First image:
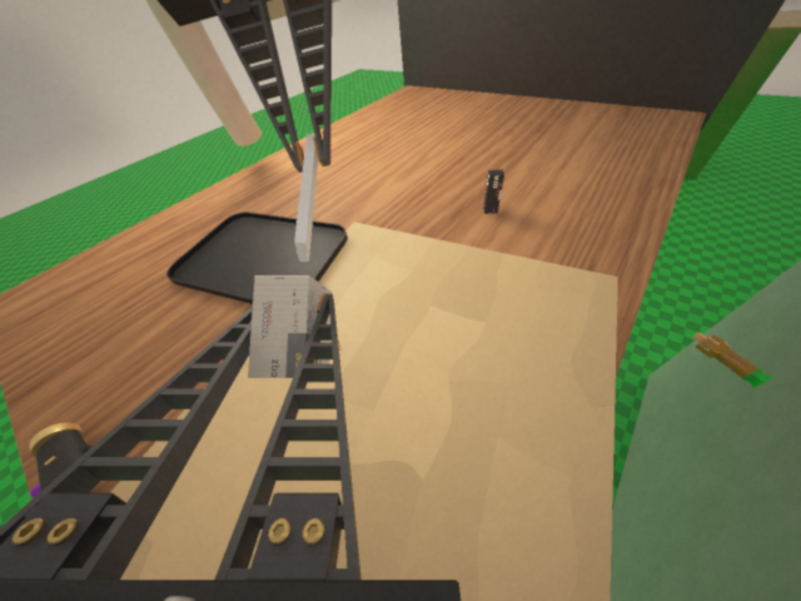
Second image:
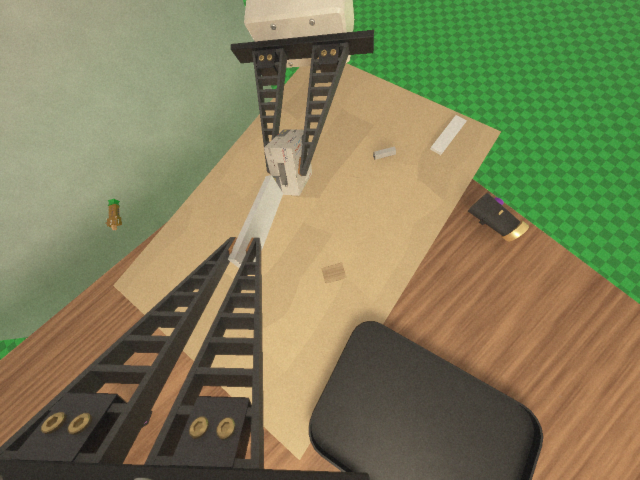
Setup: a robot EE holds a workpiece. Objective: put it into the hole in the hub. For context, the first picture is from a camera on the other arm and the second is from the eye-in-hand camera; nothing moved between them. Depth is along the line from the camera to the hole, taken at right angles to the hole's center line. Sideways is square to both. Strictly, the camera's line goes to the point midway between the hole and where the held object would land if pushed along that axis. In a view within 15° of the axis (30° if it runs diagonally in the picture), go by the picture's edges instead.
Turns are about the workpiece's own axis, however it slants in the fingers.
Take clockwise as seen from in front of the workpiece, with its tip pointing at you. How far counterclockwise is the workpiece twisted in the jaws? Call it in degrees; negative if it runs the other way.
-19
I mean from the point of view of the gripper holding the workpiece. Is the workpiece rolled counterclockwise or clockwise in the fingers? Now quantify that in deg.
Counterclockwise, 19 deg
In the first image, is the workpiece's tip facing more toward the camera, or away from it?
Toward
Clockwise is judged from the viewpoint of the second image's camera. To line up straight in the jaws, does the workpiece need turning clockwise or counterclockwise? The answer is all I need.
Clockwise
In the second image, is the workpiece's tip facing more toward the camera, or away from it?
Away
